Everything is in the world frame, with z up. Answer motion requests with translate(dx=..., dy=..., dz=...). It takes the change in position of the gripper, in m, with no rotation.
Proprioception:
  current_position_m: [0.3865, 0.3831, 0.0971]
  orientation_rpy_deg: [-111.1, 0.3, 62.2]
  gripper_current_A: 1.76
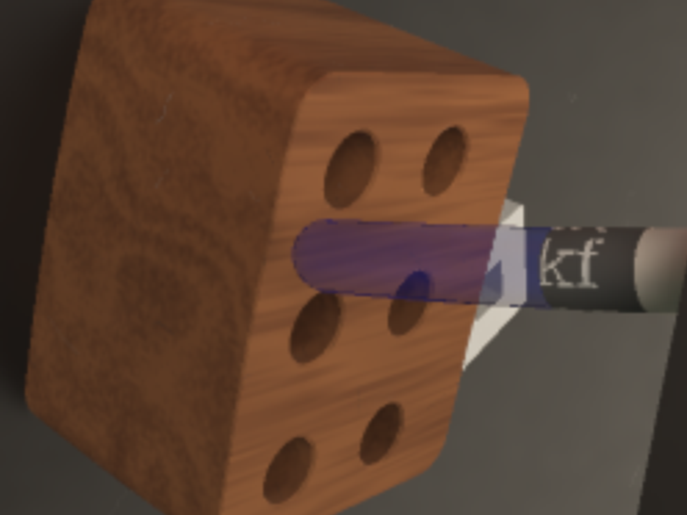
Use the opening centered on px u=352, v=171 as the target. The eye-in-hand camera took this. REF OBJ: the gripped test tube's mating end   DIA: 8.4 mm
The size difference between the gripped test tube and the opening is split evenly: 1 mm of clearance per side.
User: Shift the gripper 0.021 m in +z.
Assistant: translate(dx=0.0000, dy=0.0000, dz=0.0210)
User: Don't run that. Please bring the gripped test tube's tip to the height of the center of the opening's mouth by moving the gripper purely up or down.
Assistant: translate(dx=0.0000, dy=0.0000, dz=-0.0048)
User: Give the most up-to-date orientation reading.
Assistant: [-111.1, 0.3, 62.2]
